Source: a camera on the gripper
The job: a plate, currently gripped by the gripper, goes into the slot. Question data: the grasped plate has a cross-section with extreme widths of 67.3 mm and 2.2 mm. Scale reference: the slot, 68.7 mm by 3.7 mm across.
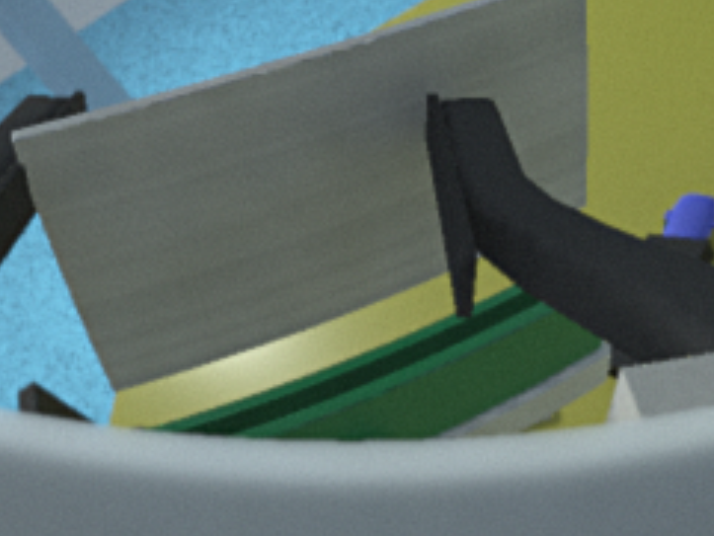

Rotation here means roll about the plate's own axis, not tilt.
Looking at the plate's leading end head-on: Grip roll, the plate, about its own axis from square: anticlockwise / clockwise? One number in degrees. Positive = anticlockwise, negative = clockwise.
-25
